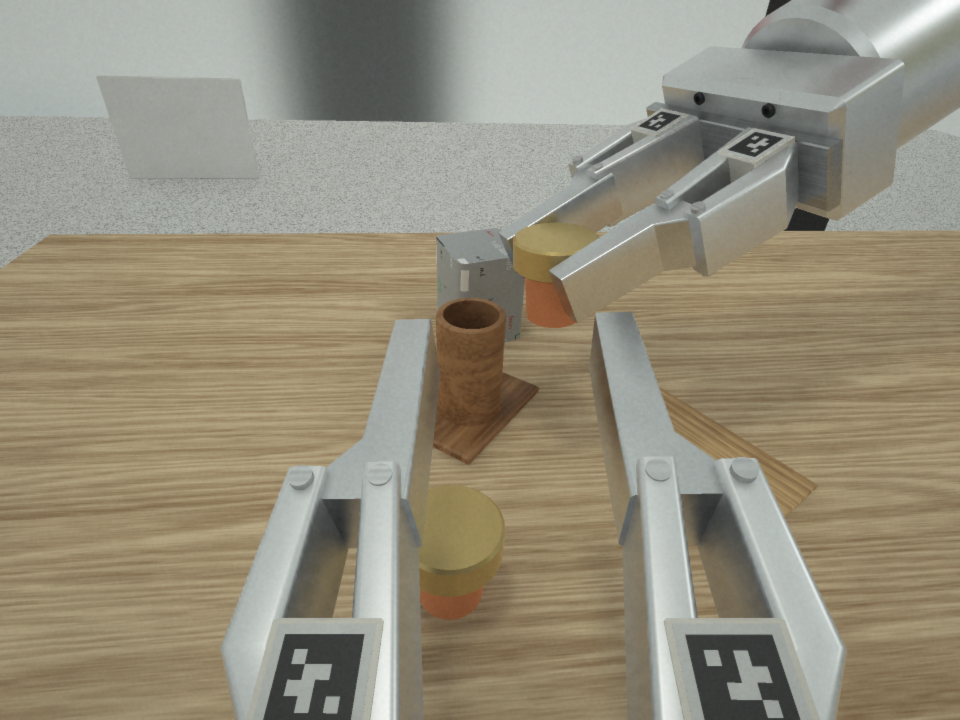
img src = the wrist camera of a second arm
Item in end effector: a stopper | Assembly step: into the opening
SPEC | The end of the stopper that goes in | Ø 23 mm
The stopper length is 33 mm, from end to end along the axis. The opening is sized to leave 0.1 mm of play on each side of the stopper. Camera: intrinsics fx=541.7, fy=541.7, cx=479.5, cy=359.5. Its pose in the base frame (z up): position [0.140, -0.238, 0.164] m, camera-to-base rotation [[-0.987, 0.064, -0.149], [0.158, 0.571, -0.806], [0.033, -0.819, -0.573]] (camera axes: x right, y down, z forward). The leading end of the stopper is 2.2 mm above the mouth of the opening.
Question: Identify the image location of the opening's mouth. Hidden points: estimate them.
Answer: (471, 314)
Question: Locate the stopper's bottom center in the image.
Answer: (552, 315)
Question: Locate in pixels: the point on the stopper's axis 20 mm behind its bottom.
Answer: (555, 268)
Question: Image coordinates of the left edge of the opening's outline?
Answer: (442, 312)
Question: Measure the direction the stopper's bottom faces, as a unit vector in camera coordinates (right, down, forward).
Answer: [0.03, 0.84, 0.55]
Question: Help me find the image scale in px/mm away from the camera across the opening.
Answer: 1.3
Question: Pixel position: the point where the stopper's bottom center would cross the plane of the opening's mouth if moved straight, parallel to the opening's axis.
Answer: (552, 319)
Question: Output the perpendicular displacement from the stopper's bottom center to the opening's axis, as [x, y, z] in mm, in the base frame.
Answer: [32.0, -7.8, 0.0]
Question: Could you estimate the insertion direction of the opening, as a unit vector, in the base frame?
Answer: [0.00, 0.00, -1.00]
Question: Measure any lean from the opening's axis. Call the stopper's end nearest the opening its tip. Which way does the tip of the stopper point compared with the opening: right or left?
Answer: Right
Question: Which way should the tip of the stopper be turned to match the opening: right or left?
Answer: Left
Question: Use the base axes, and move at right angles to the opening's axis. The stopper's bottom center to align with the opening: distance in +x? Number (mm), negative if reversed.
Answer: 32.0
